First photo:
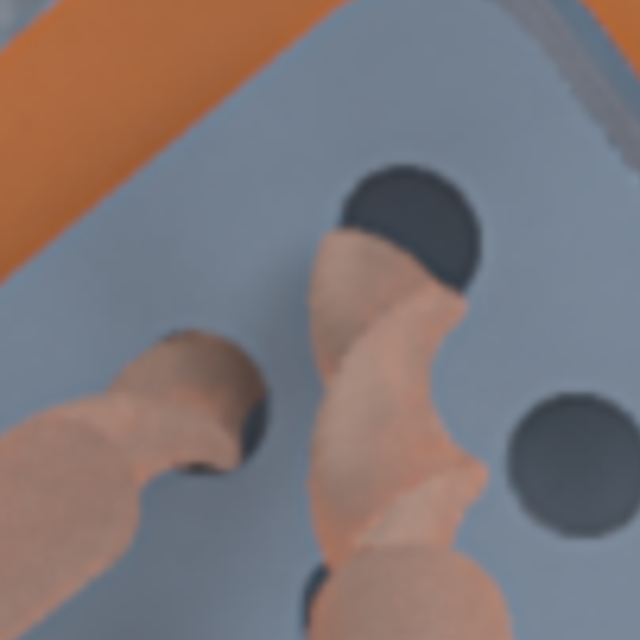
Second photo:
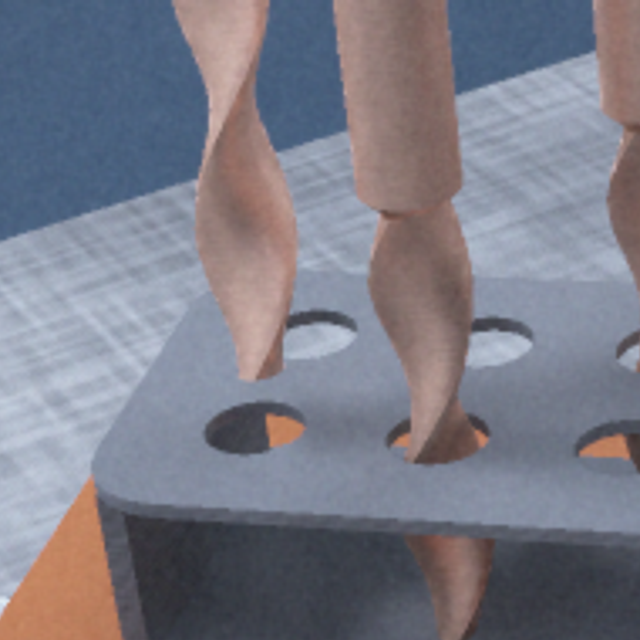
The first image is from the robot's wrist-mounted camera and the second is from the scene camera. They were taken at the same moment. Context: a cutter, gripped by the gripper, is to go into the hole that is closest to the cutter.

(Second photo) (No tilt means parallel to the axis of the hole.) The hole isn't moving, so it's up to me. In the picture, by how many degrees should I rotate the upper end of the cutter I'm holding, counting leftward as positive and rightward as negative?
2.3°

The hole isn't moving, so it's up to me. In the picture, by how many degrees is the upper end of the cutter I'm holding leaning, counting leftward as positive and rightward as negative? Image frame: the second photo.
-2.3°

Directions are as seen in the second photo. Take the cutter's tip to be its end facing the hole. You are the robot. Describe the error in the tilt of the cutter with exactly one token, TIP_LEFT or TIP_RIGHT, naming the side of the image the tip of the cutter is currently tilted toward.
TIP_LEFT

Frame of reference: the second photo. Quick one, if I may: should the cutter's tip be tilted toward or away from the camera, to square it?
Away

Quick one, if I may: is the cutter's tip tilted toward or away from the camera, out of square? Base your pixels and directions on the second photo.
Toward

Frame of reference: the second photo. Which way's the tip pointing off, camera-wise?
Toward the camera.

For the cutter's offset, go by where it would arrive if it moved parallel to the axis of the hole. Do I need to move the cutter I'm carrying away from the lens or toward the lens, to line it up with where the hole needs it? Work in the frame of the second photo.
I need to move it toward the lens.

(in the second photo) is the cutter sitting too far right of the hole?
yes

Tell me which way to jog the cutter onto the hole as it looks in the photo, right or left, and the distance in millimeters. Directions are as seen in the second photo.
Left, 1.6 millimeters
